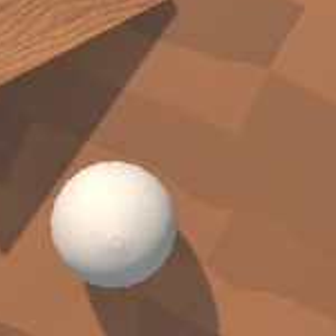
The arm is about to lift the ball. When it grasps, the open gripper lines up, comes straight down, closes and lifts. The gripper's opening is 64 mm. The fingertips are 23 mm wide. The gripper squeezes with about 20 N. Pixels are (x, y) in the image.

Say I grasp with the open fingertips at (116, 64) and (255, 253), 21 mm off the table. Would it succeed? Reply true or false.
false
